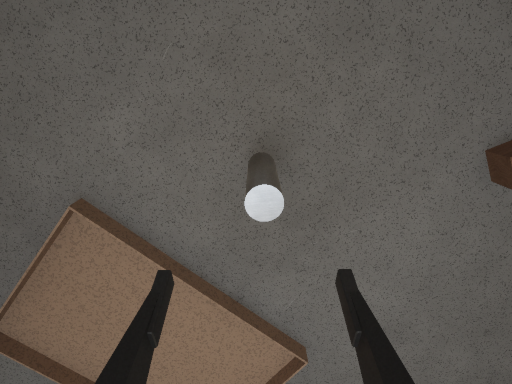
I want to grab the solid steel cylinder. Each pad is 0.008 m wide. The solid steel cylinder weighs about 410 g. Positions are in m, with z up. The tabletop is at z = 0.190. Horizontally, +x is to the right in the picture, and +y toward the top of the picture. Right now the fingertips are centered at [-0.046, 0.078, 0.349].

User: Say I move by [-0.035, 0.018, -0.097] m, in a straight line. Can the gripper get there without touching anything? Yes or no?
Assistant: No
